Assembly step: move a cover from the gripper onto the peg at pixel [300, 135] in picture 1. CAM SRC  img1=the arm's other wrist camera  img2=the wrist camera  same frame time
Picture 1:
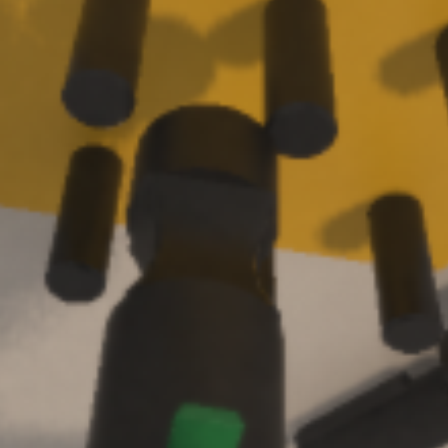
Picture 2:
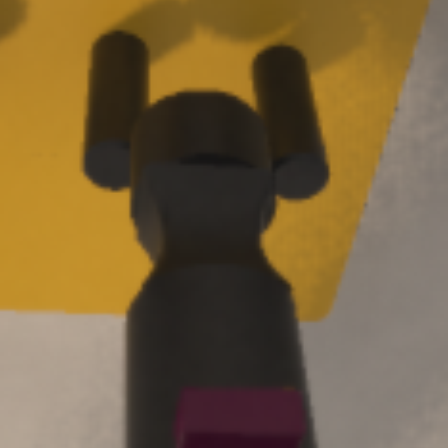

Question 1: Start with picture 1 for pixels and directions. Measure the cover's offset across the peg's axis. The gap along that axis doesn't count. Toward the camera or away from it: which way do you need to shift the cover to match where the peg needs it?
Toward
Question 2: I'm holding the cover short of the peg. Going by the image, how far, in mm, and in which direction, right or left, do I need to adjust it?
12.5 mm, right
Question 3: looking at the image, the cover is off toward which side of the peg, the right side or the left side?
the left side
